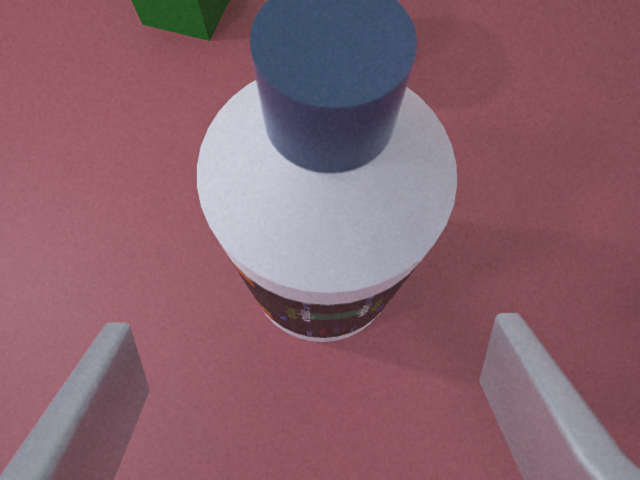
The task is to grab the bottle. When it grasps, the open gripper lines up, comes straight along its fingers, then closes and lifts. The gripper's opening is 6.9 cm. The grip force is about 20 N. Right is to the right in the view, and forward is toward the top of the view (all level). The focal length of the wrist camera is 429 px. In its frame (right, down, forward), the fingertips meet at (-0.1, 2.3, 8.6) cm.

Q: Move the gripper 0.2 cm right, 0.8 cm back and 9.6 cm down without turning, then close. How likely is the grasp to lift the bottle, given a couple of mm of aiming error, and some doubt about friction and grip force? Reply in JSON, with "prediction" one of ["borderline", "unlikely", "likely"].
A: {"prediction": "unlikely"}
